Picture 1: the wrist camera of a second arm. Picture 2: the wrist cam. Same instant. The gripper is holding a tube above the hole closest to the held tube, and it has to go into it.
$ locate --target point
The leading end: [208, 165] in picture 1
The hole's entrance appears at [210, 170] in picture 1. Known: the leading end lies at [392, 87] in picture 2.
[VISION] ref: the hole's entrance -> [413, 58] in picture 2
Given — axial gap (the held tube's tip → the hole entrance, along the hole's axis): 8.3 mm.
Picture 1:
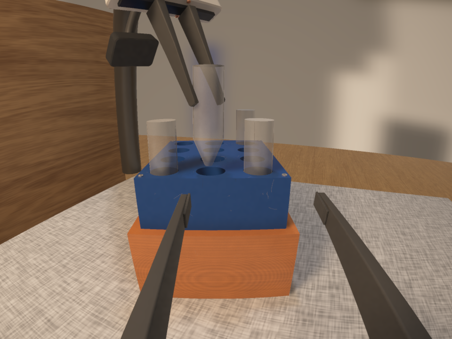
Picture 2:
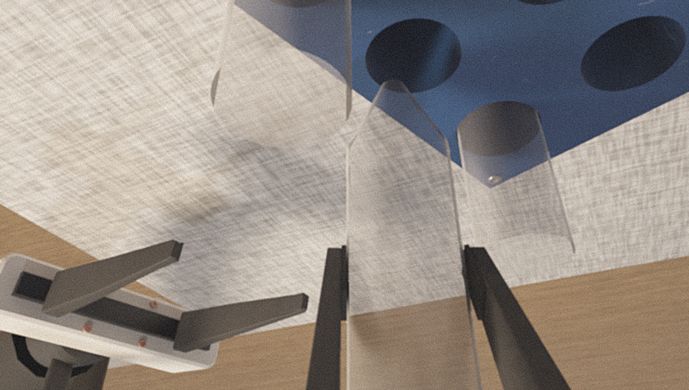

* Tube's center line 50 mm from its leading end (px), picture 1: [208, 112]
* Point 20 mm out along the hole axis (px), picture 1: [210, 151]
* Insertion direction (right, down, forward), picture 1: [0.00, 0.96, 0.29]
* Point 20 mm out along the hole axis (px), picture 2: [418, 105]
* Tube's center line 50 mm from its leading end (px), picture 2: [402, 230]
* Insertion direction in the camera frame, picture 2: [0.00, -0.82, 0.57]
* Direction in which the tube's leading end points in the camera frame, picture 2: [0.00, -0.83, 0.56]
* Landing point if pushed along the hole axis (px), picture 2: [391, 69]
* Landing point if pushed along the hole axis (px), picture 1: [208, 173]

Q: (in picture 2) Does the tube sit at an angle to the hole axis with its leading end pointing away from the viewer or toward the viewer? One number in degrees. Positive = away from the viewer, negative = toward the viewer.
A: -1

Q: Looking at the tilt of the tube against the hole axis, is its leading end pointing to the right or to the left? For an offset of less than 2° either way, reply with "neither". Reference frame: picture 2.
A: neither

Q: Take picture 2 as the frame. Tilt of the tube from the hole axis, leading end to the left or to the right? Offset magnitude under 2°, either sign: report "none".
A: none

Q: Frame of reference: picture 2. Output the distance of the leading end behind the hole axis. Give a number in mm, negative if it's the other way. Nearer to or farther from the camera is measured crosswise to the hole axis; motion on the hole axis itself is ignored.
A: 3.3

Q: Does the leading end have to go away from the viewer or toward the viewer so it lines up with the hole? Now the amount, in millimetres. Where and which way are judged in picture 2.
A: Toward, 3.3 mm

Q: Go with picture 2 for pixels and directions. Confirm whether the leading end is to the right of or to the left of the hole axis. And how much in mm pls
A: Left, 7.0 mm

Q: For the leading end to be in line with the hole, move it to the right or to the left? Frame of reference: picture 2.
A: Right

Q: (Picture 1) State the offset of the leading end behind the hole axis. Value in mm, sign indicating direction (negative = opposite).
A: -7.5

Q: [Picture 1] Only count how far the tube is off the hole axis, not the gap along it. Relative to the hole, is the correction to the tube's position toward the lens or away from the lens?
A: Away from the lens

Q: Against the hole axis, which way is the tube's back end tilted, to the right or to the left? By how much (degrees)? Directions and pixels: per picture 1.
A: Right, 1°

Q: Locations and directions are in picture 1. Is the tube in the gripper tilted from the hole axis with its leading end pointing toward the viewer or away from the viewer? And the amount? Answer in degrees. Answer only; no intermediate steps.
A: Away, 1°
